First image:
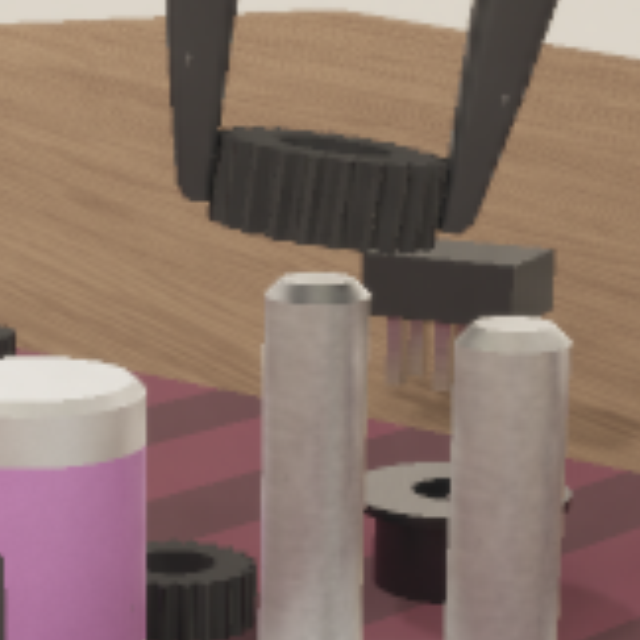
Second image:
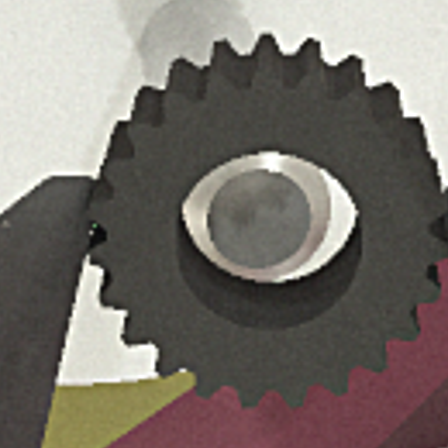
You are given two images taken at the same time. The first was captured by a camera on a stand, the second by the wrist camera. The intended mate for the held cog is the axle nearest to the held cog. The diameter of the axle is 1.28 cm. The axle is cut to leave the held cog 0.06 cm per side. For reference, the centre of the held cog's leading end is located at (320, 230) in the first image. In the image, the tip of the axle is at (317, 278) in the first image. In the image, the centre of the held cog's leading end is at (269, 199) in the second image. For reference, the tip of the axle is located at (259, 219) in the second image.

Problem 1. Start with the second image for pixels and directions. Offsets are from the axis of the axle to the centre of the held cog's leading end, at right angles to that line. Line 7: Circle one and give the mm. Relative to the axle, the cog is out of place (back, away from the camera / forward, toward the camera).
Forward, toward the camera, 3.7 mm
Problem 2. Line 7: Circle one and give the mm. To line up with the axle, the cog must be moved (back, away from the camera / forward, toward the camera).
Back, away from the camera, 3.7 mm
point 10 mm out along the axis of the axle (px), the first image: (319, 196)
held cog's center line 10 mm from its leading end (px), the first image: (333, 147)
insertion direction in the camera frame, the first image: [0.01, 0.96, 0.29]
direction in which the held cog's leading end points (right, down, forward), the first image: [-0.12, 0.95, 0.28]
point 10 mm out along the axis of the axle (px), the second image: (274, 260)
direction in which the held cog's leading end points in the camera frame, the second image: [-0.03, -0.29, 0.96]
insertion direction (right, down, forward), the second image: [-0.16, -0.28, 0.95]
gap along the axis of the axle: 6.5 mm
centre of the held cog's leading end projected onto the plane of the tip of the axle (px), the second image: (260, 174)
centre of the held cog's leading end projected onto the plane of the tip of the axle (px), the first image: (319, 284)
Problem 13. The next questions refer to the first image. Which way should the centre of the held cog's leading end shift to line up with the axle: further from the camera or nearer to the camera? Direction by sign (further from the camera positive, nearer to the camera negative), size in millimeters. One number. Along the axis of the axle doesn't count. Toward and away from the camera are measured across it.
3.9
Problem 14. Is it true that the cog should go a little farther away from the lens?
Yes
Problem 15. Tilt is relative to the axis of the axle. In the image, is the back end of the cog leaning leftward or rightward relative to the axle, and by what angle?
Rightward, 7°
